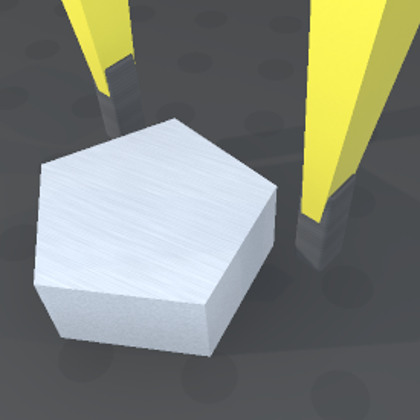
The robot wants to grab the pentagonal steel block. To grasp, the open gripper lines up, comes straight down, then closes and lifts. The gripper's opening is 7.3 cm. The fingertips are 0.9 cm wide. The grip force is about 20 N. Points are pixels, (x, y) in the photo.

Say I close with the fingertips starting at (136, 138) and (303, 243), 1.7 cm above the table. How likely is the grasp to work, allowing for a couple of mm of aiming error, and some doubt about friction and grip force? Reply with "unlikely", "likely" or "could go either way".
could go either way
